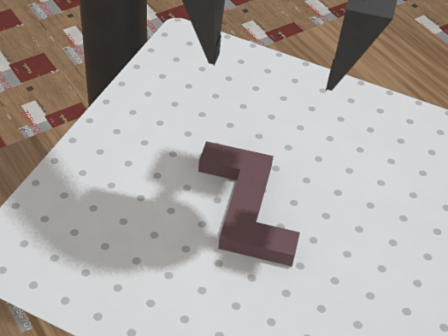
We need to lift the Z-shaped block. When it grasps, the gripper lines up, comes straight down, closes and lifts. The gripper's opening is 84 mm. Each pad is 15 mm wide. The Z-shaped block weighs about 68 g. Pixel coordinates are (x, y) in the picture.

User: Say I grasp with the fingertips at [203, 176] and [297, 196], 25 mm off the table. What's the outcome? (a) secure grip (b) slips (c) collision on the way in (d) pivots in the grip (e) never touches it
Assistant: e
